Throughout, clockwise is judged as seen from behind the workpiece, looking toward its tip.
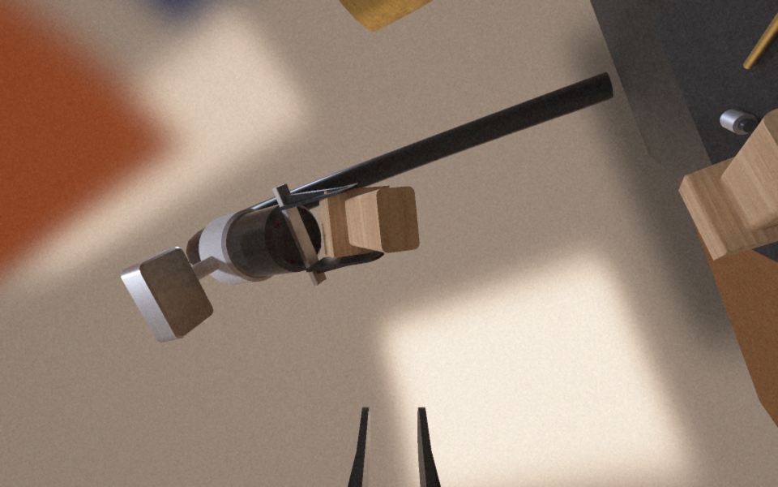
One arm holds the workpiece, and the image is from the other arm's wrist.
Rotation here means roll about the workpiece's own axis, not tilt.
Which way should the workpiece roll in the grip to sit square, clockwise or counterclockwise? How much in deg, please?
17° clockwise
